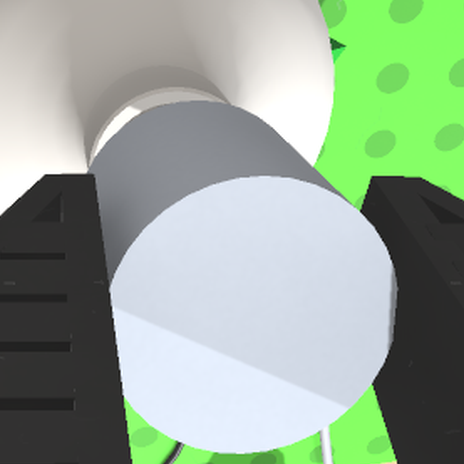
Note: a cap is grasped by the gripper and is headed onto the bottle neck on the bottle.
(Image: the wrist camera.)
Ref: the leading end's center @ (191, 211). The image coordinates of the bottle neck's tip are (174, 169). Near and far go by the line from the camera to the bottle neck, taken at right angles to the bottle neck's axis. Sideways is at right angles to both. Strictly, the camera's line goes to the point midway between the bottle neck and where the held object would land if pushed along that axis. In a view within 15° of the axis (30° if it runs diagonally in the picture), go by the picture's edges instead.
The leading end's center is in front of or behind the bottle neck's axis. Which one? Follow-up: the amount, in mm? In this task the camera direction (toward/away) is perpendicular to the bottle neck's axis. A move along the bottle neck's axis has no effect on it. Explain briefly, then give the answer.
Leading end at (191, 211), bottle neck at (174, 169)
Gap along the axis ≈ 11.6 mm
Pushed straight on, it lands at (174, 170)
Its miss has a component of 1.0 px away from the viewer
Scale that way ≈ 6.91 px/mm
Offset = 1.0 / 6.91 = 0.1 mm
Final answer: behind, 0.1 mm
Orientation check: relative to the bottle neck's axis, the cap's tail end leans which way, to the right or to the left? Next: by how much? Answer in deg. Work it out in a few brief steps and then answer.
Leading end at (191, 211)
20 mm back along its center line: (246, 307)
If it were straight, that would be at (235, 310)
The difference has a component of 11.0 px to the right
At about 10.54 px/mm, that's 11.0 / 10.54 = 1.0 mm
Its tail end leans asin(1.0 / 20) = 3° that way, so its leading end points to the left
Final answer: right, 3°
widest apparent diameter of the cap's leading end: 231 px
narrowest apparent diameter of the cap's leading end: 212 px
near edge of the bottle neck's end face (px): (142, 98)
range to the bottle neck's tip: 10.9 cm
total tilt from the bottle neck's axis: 3°
